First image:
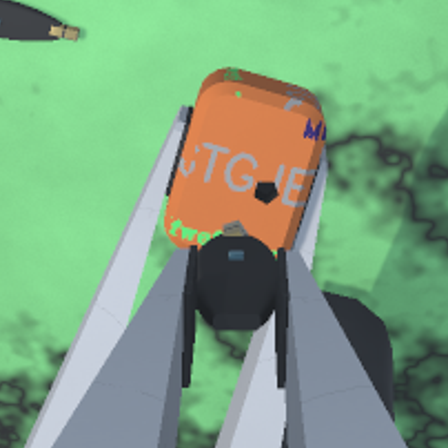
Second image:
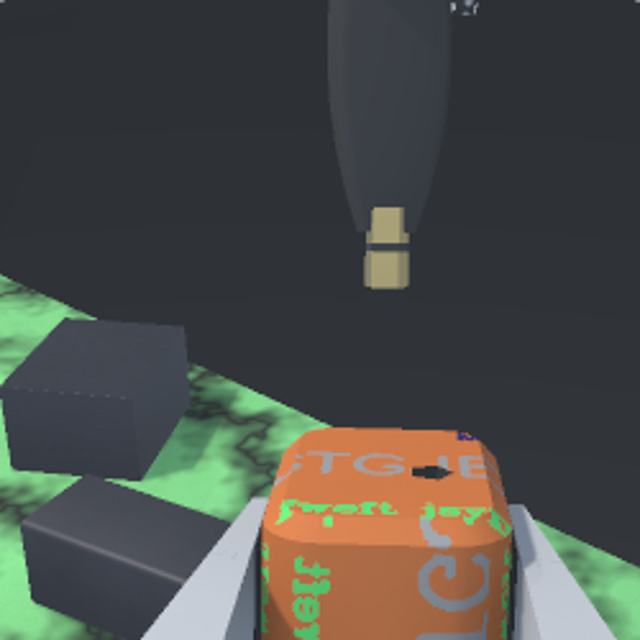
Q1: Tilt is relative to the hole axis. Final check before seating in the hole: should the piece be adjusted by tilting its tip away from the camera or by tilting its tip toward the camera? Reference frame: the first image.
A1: It should be adjusted by tilting its tip 7° toward the camera.

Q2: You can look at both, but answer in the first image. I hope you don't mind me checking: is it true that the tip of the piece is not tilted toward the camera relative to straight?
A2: Yes

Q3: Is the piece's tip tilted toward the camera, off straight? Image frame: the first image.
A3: No.

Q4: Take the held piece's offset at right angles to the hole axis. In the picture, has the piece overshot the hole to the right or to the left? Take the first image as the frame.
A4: It has overshot to the left.

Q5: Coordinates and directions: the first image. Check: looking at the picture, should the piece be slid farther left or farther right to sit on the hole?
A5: Farther right

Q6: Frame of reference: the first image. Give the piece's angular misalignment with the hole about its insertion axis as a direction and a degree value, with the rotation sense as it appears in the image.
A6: anticlockwise 15 deg
